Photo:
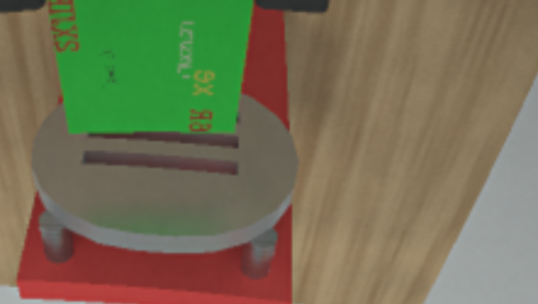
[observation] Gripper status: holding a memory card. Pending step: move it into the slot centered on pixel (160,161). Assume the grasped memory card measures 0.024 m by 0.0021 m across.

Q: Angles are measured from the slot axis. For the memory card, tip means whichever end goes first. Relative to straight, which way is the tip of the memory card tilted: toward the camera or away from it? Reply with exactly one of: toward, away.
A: away
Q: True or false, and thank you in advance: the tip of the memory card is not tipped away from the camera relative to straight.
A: False
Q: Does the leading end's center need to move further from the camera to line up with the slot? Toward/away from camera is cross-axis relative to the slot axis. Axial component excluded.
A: Yes
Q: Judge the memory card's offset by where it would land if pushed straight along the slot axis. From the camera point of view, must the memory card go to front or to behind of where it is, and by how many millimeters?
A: To behind, 4.2 mm
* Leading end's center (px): (151, 127)
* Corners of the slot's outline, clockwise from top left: (84, 150), (238, 161), (237, 175), (81, 163)
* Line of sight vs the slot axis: 45 degrees
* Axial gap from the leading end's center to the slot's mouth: 11.4 mm
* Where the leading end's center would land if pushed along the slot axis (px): (150, 178)
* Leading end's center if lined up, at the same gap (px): (161, 109)
